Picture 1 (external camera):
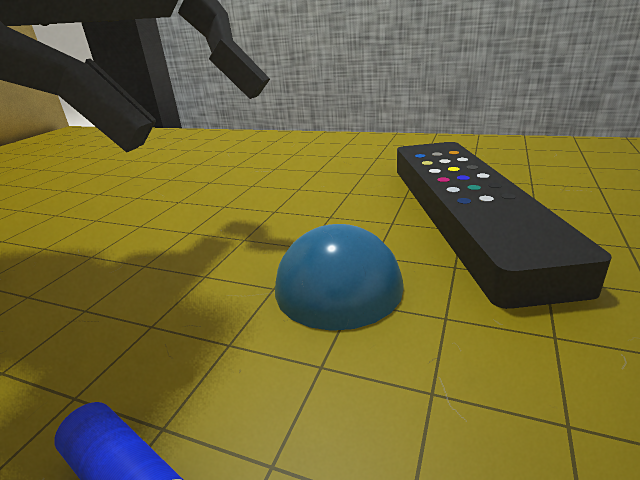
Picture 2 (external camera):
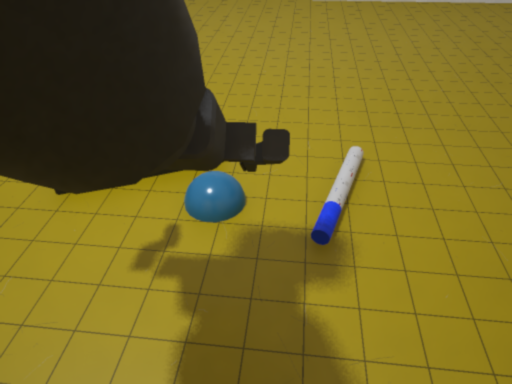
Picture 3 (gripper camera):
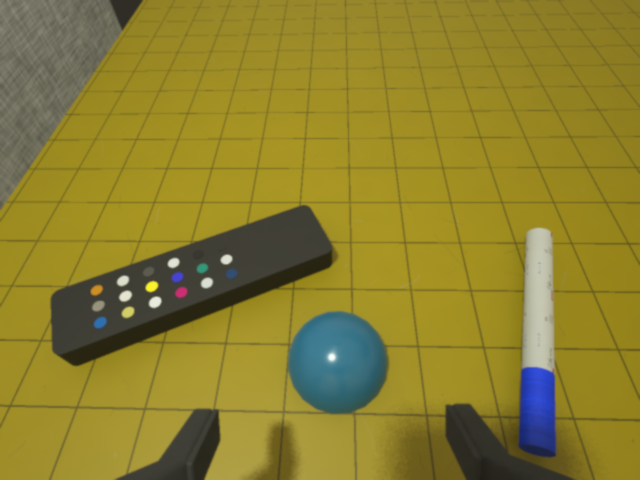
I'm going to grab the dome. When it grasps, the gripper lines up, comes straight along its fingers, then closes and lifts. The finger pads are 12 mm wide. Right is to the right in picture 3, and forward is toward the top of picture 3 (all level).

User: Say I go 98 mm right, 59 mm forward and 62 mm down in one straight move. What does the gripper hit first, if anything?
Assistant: Nothing
